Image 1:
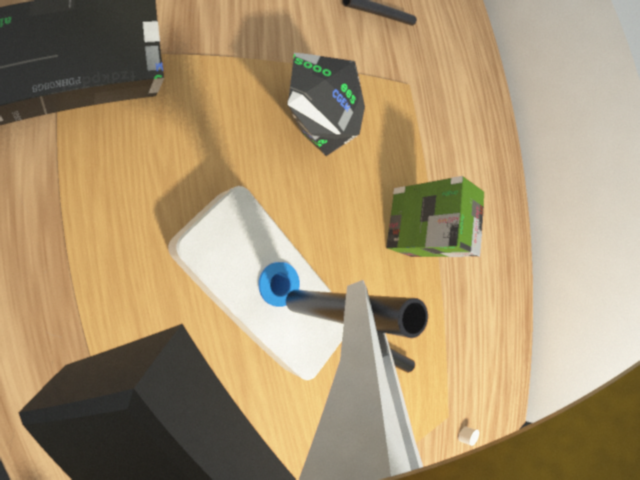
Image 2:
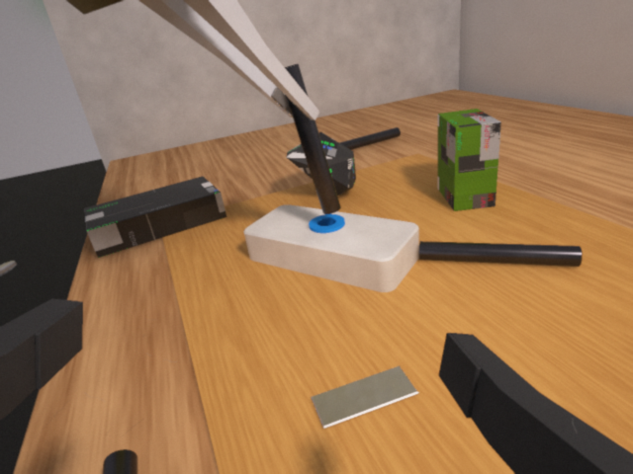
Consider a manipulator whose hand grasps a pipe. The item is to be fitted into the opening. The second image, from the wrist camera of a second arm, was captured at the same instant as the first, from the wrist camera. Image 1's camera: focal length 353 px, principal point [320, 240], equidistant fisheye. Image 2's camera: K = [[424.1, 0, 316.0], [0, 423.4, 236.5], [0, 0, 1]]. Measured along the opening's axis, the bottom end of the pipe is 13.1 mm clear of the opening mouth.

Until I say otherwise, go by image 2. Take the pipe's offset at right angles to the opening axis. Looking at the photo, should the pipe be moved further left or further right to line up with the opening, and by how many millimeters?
Further left, 5.1 mm
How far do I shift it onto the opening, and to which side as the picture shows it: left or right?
5.1 mm to the left
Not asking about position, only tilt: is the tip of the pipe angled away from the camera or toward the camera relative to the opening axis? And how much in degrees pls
Toward, 1 degree
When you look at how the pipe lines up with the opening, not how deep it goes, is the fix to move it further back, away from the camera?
Yes
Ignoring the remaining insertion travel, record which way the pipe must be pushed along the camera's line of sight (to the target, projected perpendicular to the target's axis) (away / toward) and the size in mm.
Away, 8.2 mm
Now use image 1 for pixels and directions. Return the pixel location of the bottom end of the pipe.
[296, 301]
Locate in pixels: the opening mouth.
[280, 284]
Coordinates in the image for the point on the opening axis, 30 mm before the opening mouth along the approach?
[307, 288]
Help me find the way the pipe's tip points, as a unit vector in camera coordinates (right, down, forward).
[-0.44, 0.09, 0.89]
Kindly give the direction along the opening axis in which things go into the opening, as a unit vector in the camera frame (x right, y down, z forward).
[-0.58, 0.04, 0.82]
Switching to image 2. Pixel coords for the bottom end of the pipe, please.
[331, 209]
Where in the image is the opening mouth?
[326, 221]
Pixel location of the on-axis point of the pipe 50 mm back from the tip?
[312, 146]
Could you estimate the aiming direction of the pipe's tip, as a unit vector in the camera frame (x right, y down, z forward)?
[0.29, 0.86, 0.43]
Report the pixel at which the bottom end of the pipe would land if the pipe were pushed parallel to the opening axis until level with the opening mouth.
[333, 225]
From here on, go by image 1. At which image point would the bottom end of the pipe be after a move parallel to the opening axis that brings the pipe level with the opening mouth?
[285, 298]
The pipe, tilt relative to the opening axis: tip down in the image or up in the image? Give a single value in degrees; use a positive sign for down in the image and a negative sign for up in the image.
+1
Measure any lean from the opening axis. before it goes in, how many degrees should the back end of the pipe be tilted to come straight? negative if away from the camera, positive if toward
-9°
